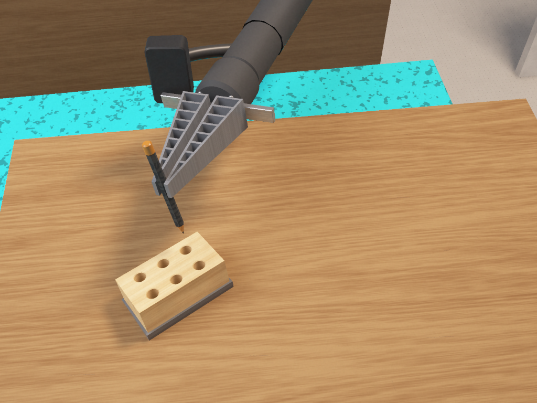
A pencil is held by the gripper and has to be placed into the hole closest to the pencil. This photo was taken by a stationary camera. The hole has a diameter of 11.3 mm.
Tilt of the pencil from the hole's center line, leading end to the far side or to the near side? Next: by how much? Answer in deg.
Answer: 3° to the near side
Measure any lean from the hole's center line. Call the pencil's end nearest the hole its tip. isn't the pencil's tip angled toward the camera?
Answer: yes
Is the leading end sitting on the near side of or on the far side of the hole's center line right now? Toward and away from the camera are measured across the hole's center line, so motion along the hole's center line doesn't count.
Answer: far side
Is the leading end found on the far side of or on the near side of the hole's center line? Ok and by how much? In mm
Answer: 3.9 mm to the far side
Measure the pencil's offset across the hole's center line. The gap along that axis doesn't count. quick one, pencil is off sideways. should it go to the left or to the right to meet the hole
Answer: to the left
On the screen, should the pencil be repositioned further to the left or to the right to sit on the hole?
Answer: It should be repositioned further to the left.
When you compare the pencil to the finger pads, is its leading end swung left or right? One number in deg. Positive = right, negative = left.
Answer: 5
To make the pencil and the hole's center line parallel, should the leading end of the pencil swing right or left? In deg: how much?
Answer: 4° left
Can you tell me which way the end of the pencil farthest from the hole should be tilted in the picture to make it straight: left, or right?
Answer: Right
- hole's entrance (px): [185, 249]
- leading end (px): [183, 233]
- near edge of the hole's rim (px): [186, 253]
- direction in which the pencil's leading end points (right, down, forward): [0.19, 0.72, 0.67]
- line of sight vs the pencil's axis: 48°
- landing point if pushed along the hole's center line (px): [187, 246]
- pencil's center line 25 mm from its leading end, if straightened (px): [177, 214]
